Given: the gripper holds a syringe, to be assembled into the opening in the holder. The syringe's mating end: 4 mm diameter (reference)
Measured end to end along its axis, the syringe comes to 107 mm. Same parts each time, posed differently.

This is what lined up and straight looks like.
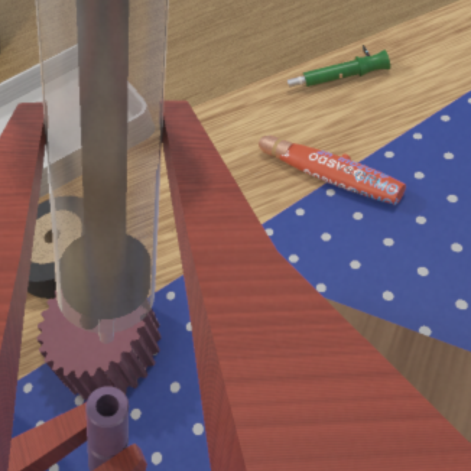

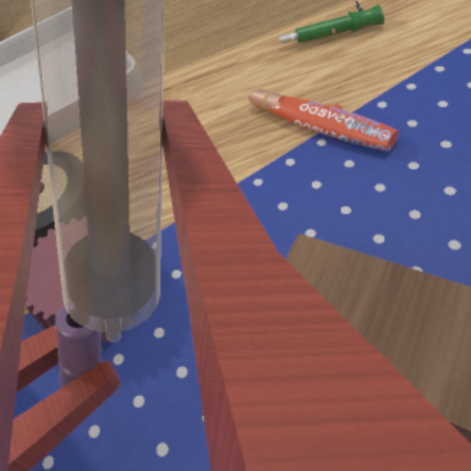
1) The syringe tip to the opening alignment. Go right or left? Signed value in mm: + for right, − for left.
-8.1
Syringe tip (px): [113, 336]
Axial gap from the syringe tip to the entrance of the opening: 1.1 mm
